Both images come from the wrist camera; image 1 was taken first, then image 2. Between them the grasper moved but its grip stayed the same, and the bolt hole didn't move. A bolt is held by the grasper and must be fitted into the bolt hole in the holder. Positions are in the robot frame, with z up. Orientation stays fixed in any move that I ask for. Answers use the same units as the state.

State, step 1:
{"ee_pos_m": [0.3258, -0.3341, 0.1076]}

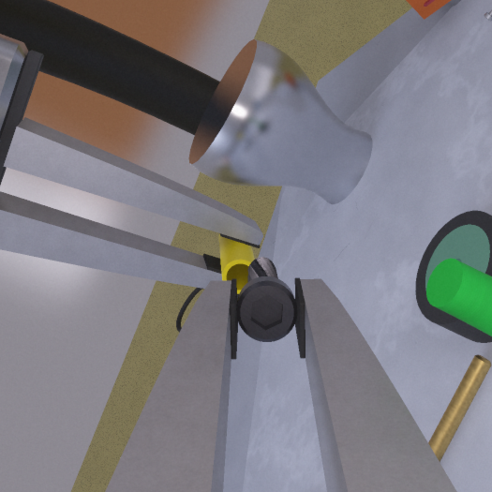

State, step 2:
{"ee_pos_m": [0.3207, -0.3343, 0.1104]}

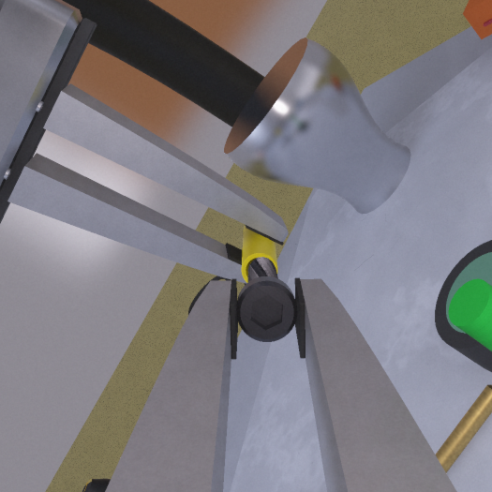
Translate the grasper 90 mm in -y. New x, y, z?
[0.3207, -0.4243, 0.1104]
